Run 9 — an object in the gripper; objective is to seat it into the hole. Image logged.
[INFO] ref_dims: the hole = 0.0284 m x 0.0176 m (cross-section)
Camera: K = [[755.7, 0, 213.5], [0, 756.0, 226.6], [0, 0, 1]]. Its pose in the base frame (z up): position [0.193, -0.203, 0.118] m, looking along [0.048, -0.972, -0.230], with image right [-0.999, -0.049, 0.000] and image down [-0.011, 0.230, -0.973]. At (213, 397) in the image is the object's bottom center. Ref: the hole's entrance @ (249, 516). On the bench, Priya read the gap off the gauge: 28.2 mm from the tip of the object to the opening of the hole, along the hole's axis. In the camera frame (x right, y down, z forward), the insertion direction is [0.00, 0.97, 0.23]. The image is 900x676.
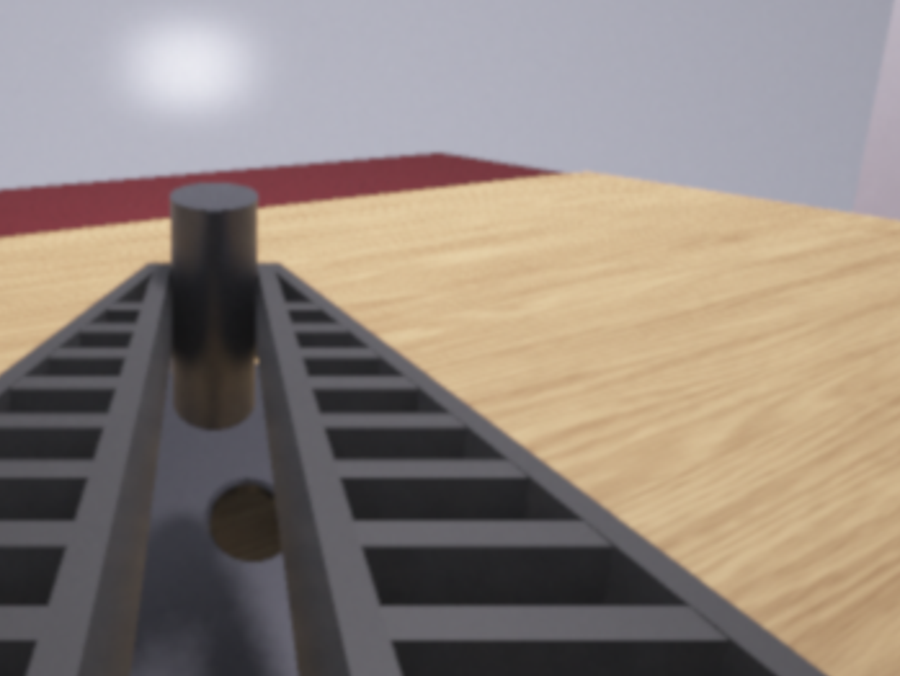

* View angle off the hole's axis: 56°
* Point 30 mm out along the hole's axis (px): (251, 388)
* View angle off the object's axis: 64°
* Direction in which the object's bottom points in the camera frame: [0.00, 0.97, 0.23]
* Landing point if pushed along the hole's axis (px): (213, 518)
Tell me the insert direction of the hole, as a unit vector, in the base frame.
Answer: [0.00, 0.00, -1.00]
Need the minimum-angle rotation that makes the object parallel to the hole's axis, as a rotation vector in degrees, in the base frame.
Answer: [0, 0, 0]
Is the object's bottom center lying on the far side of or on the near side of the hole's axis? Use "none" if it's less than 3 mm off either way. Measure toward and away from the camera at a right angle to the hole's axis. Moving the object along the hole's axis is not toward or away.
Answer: none
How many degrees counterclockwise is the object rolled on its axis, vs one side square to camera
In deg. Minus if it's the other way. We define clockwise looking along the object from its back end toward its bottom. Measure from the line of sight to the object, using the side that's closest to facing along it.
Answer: 0
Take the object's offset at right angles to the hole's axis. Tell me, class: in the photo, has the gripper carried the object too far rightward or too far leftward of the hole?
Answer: It has carried it too far leftward.
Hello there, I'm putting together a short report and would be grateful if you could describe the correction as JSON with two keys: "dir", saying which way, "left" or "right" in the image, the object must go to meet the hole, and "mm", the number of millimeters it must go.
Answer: {"dir": "right", "mm": 8}
